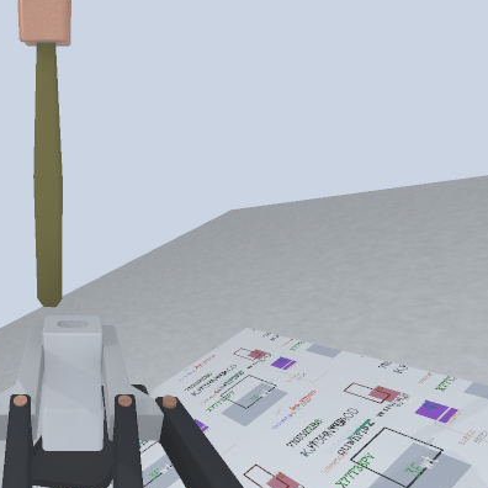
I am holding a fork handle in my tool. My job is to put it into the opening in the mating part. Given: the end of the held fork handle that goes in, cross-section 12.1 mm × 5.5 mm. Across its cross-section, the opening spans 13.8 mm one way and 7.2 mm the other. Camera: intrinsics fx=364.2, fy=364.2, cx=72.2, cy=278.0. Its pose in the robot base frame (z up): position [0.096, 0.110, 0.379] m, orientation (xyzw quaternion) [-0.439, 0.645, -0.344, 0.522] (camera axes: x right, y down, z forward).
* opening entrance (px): (72, 323)
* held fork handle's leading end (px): (49, 305)
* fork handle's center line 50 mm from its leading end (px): (48, 203)
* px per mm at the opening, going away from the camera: 1.0
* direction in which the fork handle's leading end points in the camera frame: [-0.01, 0.90, 0.43]
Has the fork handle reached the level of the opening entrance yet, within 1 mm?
yes
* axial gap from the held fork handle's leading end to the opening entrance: 0 mm
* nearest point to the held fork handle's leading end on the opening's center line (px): (72, 323)
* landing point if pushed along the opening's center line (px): (49, 306)
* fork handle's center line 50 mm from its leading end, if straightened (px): (47, 200)
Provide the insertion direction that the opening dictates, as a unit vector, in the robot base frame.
[0.11, 0.36, -0.93]
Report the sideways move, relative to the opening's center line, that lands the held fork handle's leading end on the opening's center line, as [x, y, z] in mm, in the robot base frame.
[-20.8, -8.2, -5.6]
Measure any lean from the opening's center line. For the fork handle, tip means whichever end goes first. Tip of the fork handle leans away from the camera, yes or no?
Yes
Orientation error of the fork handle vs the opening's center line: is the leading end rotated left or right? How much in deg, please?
left, 1 degree
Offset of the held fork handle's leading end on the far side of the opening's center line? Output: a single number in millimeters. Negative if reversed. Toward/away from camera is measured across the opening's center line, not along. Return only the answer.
21
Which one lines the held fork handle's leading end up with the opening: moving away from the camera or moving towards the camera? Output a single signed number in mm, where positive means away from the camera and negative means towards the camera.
-21
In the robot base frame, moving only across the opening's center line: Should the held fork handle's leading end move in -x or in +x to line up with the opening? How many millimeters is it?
-x, 21 mm
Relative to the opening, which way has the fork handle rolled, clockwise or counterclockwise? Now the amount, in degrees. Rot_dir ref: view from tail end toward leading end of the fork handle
clockwise, 4 degrees
